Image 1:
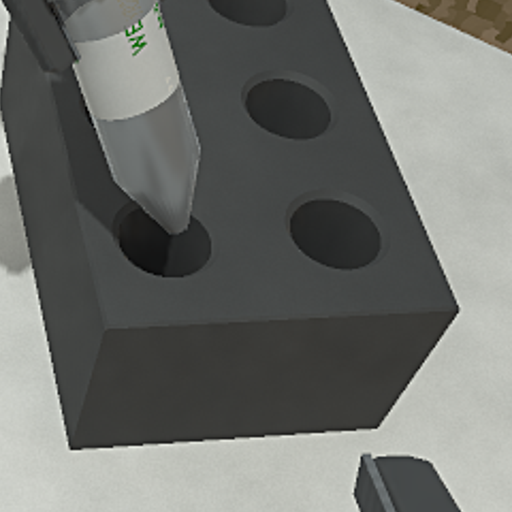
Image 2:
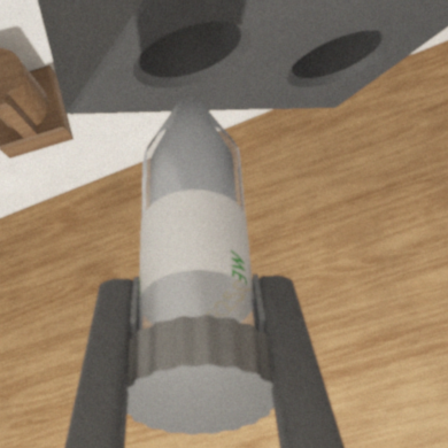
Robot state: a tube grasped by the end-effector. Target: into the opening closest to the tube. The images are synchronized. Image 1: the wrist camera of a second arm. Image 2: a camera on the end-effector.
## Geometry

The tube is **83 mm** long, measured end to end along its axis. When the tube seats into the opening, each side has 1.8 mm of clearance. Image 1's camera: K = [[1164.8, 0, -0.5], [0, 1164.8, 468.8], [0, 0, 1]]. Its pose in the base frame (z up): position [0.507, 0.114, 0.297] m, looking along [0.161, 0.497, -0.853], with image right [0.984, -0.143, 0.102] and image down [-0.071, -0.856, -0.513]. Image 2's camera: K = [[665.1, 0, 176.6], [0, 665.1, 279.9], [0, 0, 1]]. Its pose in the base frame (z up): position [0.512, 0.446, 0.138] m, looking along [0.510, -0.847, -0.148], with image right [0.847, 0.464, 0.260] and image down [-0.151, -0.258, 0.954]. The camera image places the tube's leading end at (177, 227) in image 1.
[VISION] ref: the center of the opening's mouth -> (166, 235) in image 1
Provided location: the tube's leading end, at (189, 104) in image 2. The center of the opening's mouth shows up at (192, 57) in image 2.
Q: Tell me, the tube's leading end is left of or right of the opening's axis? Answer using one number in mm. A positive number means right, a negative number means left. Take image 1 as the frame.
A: 2
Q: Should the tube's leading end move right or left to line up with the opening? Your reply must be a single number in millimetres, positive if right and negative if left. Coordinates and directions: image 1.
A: -2
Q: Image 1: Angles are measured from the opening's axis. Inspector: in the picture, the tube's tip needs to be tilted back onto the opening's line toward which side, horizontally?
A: Left
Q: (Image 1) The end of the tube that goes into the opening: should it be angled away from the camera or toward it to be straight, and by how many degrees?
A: Away from the camera, 5°
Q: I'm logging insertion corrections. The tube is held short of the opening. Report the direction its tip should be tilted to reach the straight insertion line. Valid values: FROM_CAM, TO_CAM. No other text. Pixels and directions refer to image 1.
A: FROM_CAM
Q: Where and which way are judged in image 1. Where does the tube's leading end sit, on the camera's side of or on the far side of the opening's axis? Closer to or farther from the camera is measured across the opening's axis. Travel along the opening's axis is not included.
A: camera's side
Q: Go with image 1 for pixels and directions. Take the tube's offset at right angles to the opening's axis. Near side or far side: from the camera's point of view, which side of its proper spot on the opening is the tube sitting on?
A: Near side
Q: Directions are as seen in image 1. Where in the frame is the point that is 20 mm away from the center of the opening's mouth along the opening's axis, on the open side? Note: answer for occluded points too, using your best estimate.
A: (183, 183)
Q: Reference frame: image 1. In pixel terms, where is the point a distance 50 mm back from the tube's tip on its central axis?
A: (122, 58)
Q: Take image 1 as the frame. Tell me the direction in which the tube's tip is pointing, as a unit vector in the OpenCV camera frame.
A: [0.36, 0.66, 0.65]
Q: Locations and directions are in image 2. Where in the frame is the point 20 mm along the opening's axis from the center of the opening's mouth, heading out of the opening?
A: (213, 131)
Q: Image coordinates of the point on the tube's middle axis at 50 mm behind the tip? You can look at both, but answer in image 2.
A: (194, 259)
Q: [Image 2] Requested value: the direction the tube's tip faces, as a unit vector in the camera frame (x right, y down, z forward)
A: [-0.01, -0.81, 0.59]
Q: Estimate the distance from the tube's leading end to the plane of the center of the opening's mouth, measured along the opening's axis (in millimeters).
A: 10 mm
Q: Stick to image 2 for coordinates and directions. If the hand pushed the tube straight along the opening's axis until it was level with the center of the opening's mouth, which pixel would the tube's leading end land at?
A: (179, 69)
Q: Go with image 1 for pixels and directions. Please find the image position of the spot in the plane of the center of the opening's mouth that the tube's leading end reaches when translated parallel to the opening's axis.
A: (169, 251)
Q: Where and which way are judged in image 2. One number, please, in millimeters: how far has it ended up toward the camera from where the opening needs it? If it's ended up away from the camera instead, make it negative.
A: -4 mm
